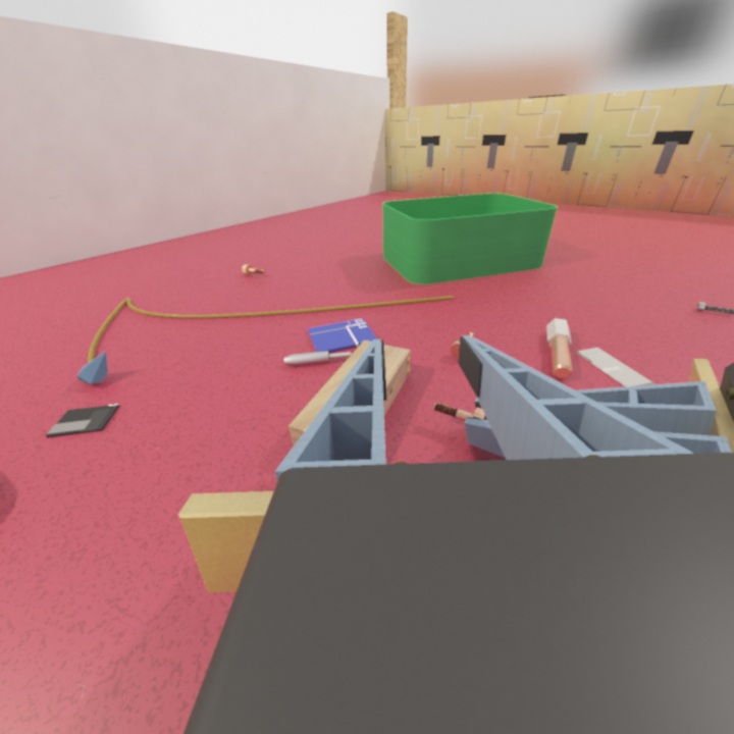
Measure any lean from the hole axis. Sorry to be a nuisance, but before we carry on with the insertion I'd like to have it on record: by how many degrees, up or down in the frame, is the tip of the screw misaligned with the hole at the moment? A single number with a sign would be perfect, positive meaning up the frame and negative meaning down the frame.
+5°
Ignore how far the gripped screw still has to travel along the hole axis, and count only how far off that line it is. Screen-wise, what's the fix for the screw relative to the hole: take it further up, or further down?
Take it further up on the screen.
